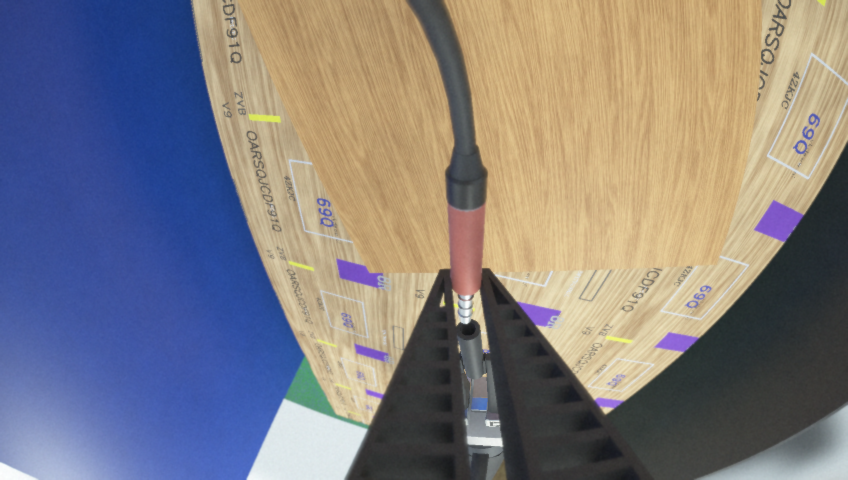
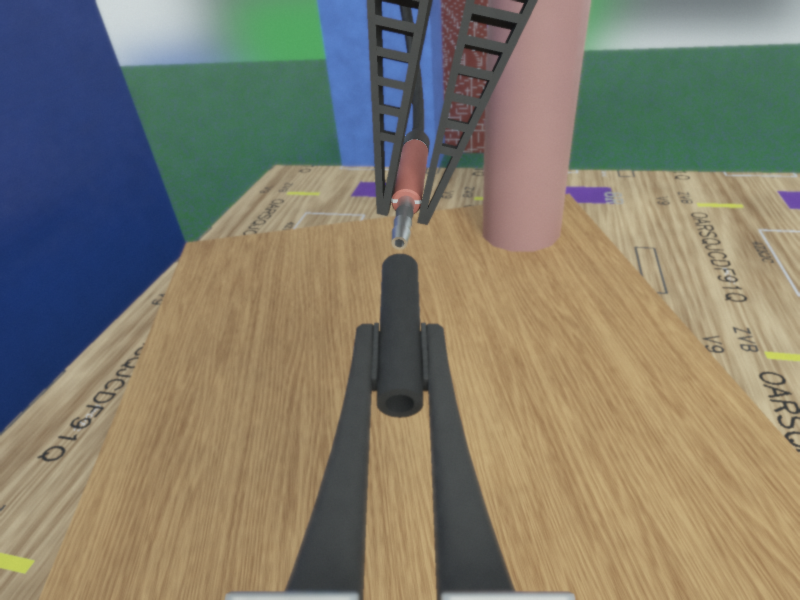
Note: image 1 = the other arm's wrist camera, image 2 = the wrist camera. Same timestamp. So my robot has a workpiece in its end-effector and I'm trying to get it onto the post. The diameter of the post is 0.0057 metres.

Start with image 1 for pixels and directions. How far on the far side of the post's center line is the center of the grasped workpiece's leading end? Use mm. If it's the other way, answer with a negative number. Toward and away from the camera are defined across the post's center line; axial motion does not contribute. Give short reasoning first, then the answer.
Image 1: leading end at (468, 328), post at (465, 318)
Image 2: leading end at (399, 267), post at (399, 243)
Let g be the gap along the axis, d the offset away from image 1's camera, and s the offset to the right in image 1
s ≈ 1.2 mm
In image 1 it looks 4.2 mm out along the axis: 0.5 g - 0.86 d + 0.01 s = 4.2
In image 2 it looks 6.4 mm out along the axis: 0.58 g + 0.81 d - 0.06 s = 6.4
Solving: g = 9.9 mm, d = 0.9 mm
Answer: 0.9
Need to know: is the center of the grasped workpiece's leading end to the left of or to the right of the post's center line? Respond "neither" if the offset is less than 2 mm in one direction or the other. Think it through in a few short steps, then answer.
Leading end at (468, 328), post at (465, 318)
Gap along the axis ≈ 9.9 mm
Pushed straight on, it lands at (468, 316)
Its miss has a component of 3.3 px right
Scale that way ≈ 2.66 px/mm
Offset = 3.3 / 2.66 = 1.2 mm
Answer: neither
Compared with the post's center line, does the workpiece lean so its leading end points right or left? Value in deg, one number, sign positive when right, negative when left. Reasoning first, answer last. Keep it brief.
Leading end at (468, 328)
30 mm back along its center line: (473, 358)
If it were straight, that would be at (466, 358)
The difference has a component of 6.3 px right
At about 2.12 px/mm, that's 6.3 / 2.12 = 3.0 mm
Its tail end leans asin(3.0 / 30) = 6° that way, so its leading end points left
Answer: -6
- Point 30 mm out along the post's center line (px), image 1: (464, 351)
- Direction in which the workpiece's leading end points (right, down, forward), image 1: [-0.18, -0.67, -0.72]
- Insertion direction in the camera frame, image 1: [-0.09, -0.67, -0.74]
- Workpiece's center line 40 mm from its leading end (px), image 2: (399, 382)
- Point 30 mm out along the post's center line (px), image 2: (387, 314)
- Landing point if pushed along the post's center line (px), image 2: (403, 246)
